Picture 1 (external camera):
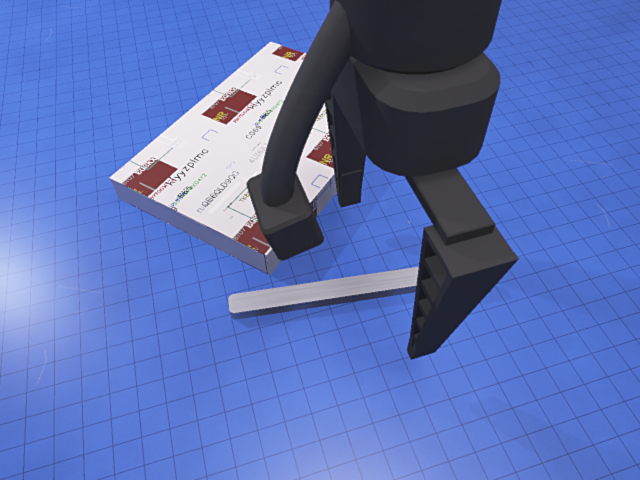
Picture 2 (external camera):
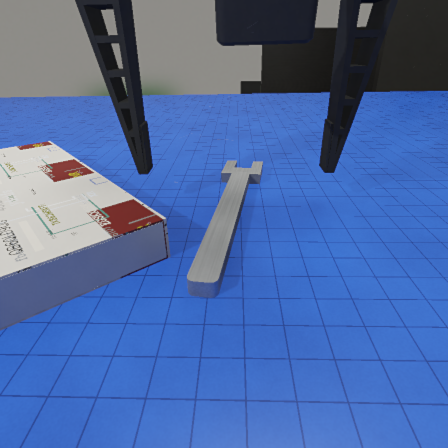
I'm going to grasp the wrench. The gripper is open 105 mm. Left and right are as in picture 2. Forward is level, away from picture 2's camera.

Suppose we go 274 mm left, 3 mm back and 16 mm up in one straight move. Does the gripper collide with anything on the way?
No.
